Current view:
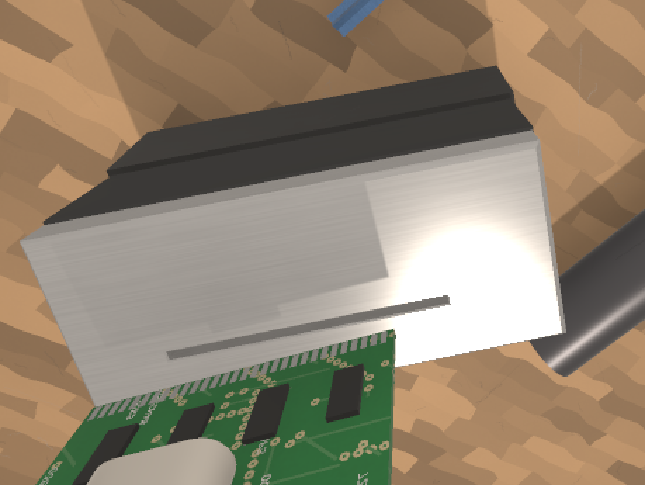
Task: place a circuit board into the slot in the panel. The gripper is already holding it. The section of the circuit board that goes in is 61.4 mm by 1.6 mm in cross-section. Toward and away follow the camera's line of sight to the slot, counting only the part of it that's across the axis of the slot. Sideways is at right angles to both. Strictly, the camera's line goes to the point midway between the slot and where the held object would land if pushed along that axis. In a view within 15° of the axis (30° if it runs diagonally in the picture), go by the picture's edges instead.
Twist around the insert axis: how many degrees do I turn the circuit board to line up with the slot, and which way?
3.4°, clockwise

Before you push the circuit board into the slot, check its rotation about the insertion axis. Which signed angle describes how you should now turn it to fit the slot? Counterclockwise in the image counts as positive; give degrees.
-3.4°

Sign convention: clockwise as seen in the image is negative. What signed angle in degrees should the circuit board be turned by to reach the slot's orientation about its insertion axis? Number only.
-3.4

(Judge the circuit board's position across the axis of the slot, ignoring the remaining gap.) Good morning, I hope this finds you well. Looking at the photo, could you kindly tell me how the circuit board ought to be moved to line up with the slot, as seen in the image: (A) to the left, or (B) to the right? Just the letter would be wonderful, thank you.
B

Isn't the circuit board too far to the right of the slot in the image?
No

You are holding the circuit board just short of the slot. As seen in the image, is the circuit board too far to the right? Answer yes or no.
No

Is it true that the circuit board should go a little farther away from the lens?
No

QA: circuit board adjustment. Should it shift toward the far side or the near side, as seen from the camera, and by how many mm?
Near side, 5.8 mm
